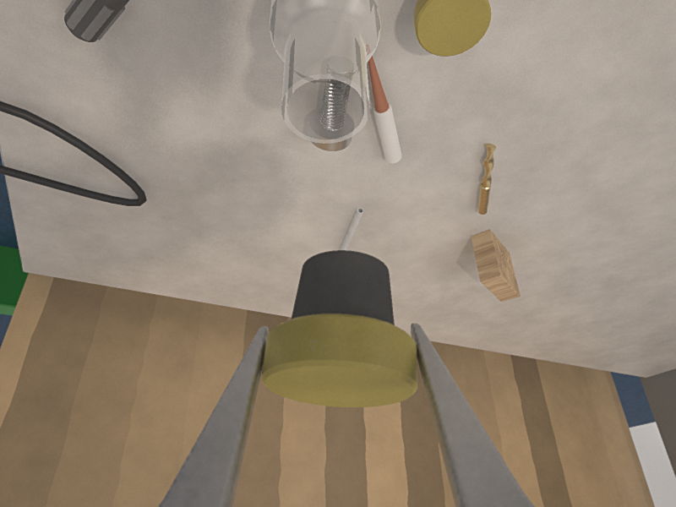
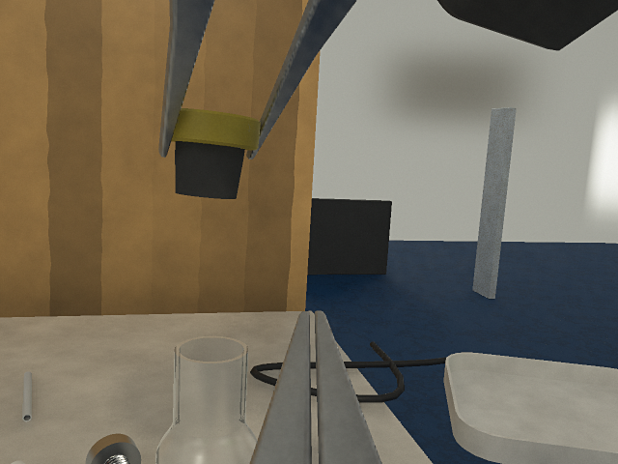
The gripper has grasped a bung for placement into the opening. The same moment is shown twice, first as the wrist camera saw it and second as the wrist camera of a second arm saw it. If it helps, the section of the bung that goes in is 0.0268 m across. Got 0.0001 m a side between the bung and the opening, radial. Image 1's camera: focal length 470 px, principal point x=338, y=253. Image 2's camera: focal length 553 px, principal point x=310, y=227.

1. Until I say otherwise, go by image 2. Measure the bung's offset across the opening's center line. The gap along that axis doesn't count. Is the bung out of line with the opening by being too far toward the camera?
Yes
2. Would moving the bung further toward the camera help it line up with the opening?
No
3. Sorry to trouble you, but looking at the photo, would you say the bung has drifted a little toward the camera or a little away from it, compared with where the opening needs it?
toward
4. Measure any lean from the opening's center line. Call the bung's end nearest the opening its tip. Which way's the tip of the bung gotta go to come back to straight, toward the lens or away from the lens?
Away
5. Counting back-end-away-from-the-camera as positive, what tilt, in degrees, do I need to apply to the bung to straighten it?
-3 degrees
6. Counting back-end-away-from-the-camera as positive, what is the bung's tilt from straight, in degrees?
3 degrees
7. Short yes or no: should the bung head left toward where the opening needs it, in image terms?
No
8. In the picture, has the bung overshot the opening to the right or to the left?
It has overshot to the left.
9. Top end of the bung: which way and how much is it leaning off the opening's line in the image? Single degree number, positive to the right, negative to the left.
3°
